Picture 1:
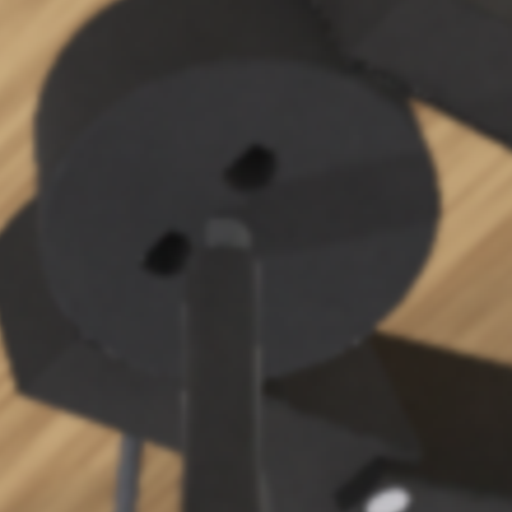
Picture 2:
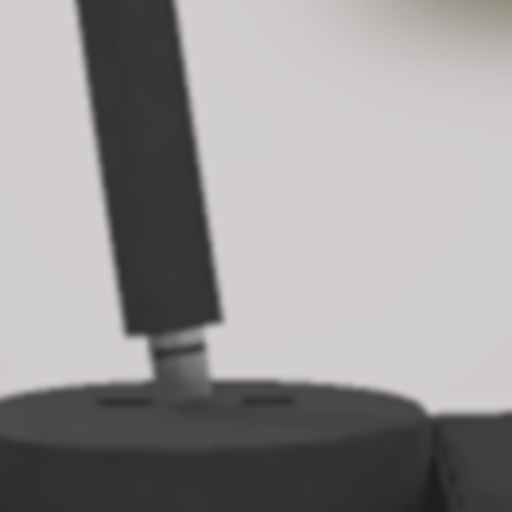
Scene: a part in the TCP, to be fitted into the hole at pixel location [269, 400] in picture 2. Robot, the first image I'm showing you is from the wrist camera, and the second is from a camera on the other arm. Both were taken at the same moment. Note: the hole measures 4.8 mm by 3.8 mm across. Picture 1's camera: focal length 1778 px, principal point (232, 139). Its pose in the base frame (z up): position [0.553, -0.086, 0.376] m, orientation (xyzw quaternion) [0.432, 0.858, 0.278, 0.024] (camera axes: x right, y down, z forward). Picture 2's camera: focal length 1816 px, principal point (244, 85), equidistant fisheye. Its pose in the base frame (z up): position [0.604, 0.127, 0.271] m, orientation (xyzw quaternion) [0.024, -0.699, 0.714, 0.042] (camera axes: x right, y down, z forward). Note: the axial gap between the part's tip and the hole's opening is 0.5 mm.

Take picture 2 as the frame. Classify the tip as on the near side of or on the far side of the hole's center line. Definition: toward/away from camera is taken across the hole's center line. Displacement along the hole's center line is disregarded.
near side

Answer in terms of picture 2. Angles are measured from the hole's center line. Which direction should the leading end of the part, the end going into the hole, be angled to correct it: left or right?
left

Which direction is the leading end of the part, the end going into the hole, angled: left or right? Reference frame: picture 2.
right

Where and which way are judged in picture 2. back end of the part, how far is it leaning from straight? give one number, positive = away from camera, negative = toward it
+2.5°

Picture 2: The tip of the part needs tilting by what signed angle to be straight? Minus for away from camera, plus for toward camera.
-2.5°

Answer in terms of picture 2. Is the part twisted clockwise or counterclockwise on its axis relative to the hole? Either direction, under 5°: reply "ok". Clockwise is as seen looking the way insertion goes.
counterclockwise

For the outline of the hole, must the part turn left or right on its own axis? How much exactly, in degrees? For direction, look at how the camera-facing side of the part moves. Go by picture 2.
43.0° left

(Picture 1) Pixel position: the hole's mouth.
(250, 168)

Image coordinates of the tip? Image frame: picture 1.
(222, 236)

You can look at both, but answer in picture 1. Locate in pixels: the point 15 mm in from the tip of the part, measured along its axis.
(222, 362)

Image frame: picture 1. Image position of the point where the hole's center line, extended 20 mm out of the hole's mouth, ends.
(286, 321)

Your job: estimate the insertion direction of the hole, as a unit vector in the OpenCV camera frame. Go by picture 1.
[-0.13, -0.56, 0.82]

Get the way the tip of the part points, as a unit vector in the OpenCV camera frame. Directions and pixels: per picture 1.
[0.00, -0.63, 0.77]

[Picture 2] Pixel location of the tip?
(185, 399)

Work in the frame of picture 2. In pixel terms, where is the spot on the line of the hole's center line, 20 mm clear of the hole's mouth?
(267, 146)

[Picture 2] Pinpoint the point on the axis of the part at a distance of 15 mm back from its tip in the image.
(156, 207)

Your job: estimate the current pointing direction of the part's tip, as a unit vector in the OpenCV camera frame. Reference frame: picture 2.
[0.15, 0.99, -0.07]

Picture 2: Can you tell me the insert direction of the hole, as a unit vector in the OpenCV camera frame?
[0.01, 1.00, -0.03]

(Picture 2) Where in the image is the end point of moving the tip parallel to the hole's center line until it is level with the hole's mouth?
(185, 405)

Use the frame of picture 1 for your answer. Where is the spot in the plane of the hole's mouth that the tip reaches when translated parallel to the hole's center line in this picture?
(221, 232)

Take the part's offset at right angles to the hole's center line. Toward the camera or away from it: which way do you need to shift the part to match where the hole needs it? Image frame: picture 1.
Toward
